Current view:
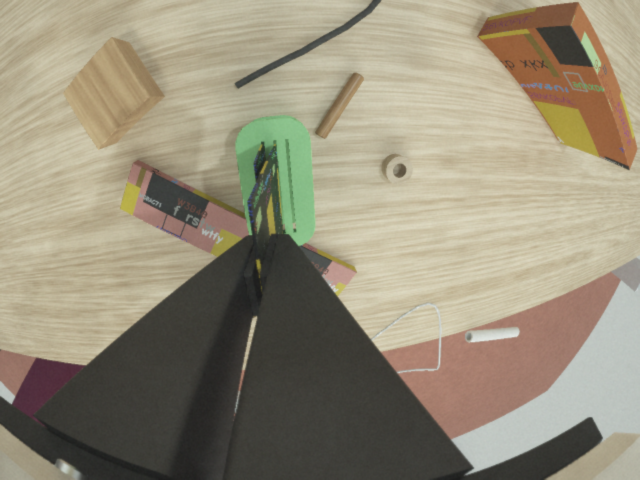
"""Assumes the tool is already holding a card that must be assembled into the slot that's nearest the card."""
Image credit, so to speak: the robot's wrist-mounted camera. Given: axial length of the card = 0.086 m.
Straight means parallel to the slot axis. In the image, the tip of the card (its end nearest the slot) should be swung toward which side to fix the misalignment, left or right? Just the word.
left

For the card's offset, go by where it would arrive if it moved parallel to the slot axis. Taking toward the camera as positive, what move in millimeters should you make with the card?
2 mm

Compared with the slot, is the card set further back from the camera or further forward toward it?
Further back

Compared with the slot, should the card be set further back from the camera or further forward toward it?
Further forward
